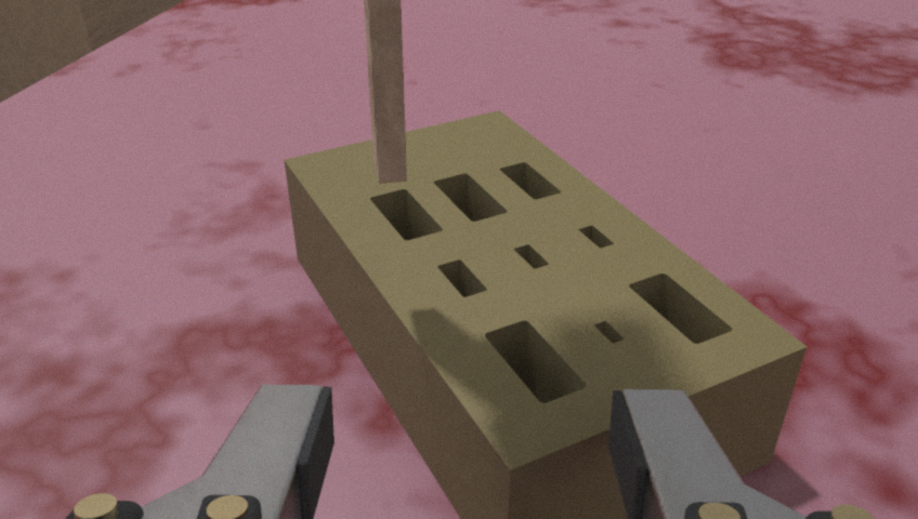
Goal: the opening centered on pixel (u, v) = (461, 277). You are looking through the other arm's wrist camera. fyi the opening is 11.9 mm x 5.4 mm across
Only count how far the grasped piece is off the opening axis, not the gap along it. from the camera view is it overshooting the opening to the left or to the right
to the left
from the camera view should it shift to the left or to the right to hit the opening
to the right
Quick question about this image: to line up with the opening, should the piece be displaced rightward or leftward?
It should be displaced rightward.
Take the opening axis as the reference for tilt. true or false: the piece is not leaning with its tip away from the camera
true
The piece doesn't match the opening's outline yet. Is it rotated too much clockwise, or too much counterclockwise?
It's rotated too much clockwise.
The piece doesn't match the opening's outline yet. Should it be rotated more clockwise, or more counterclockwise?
It should be rotated more counterclockwise.
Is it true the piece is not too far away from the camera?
Yes
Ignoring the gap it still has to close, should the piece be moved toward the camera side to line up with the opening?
No
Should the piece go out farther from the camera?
Yes
